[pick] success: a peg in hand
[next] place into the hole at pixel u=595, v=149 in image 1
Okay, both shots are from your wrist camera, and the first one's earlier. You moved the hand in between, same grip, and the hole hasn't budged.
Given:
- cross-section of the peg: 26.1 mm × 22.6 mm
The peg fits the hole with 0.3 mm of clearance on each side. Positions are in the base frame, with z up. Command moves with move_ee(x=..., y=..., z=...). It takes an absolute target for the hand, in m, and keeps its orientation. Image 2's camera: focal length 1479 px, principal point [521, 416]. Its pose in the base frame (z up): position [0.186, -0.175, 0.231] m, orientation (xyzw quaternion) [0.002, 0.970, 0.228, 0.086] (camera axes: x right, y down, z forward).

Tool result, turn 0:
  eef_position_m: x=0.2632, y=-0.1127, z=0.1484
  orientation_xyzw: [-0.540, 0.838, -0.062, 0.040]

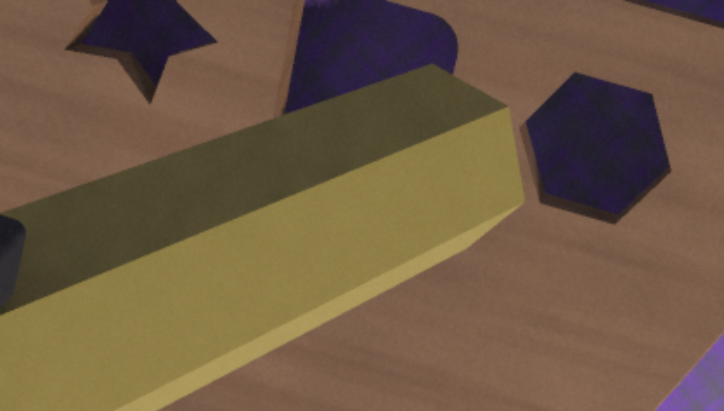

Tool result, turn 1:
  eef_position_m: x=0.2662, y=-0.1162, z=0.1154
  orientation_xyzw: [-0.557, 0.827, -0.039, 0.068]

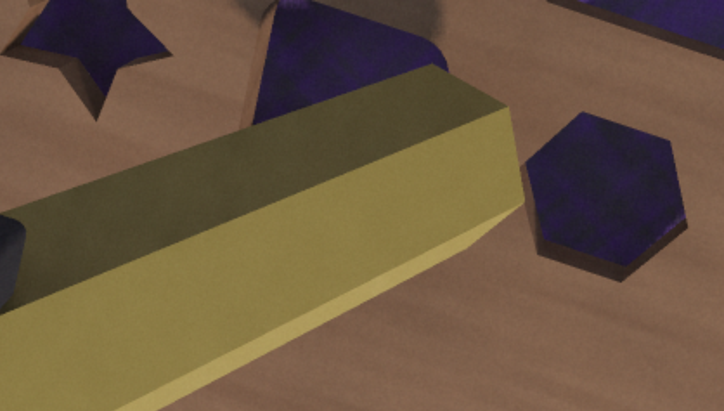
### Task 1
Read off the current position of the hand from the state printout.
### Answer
x=0.2662, y=-0.1162, z=0.1154

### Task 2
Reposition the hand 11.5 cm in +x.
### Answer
move_ee(x=0.3812, y=-0.1162, z=0.1154)

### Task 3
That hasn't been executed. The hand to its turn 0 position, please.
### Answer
move_ee(x=0.2632, y=-0.1127, z=0.1484)
